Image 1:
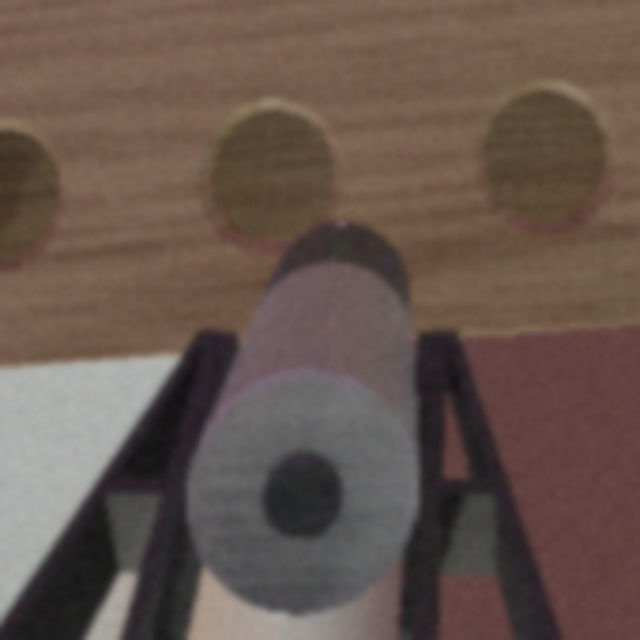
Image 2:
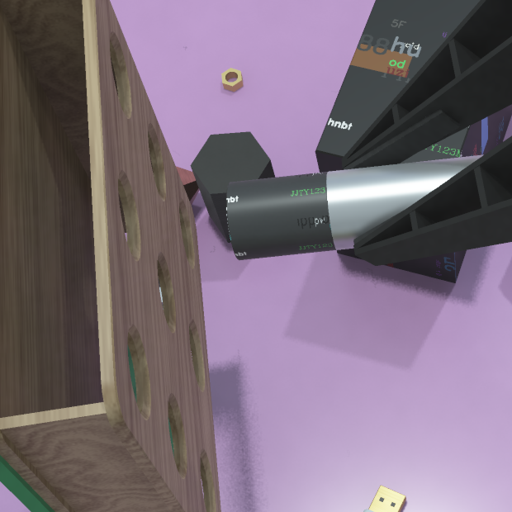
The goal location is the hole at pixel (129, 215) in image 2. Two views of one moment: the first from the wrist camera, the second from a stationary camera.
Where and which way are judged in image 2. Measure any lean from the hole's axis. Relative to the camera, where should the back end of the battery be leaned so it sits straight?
Away from the camera
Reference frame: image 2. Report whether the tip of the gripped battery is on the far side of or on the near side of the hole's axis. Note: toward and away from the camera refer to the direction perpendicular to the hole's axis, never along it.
Near side
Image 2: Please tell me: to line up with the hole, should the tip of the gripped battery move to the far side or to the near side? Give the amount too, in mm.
Far side, 20.0 mm
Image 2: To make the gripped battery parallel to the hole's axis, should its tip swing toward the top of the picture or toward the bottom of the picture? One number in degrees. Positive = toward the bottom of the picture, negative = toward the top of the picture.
2
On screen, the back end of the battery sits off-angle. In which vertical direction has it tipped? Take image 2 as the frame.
Down
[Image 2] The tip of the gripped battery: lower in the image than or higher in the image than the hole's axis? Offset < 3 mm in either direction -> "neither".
Lower
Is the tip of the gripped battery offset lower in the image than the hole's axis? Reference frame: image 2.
Yes
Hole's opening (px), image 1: [270, 176]
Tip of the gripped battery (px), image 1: [340, 295]
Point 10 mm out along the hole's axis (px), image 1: [260, 184]
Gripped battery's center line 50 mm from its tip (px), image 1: [318, 415]
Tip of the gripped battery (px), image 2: [233, 221]
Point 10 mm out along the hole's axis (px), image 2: [165, 210]
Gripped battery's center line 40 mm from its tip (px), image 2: [382, 205]
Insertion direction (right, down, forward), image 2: [-0.99, 0.15, -0.02]
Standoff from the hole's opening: 30.6 mm
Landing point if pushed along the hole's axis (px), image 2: [120, 238]
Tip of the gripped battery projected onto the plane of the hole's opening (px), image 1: [361, 255]
